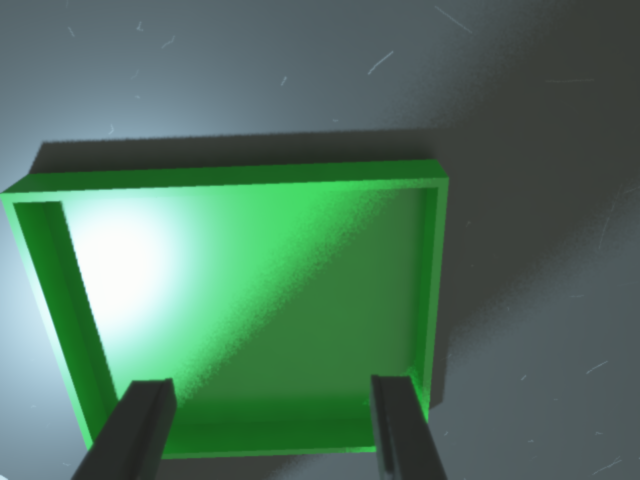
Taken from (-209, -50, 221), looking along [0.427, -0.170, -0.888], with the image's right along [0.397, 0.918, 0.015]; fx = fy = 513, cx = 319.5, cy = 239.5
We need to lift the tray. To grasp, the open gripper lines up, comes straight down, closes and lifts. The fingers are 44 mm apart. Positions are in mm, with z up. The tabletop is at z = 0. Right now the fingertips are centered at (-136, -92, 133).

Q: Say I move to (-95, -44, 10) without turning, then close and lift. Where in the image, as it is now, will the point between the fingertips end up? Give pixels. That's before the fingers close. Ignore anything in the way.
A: (423, 226)

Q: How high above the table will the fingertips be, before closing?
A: 10 mm

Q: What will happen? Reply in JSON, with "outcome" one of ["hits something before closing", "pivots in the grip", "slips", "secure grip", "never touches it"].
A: {"outcome": "secure grip"}

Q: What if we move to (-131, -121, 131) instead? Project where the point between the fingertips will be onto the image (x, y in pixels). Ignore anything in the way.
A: (172, 432)

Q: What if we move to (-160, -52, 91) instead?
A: (378, 168)

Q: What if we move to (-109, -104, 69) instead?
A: (287, 324)
